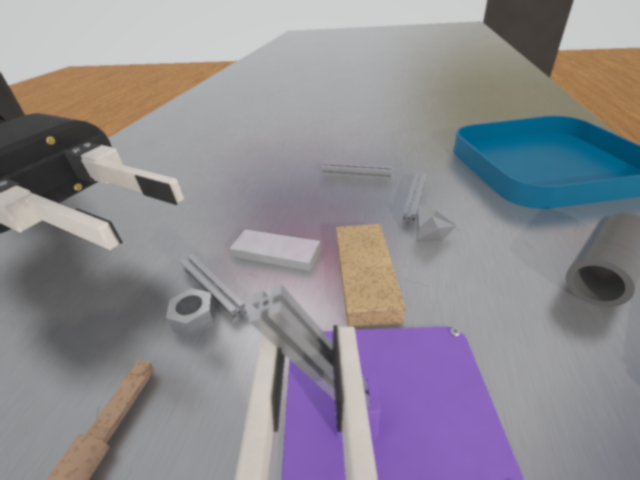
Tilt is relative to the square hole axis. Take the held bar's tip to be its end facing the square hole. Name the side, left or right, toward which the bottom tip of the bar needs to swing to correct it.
left
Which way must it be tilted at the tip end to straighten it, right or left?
left
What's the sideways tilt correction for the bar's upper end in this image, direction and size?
Right, 22°
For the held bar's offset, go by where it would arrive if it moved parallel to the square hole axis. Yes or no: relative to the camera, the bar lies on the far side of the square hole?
No
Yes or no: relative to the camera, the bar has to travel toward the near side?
No
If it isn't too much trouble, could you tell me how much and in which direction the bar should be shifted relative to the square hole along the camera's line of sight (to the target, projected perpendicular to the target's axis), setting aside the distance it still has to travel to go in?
5 mm away from the camera
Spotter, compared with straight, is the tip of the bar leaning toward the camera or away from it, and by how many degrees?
Away from the camera, 8°
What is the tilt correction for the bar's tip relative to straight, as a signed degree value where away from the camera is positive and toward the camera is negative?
-8°
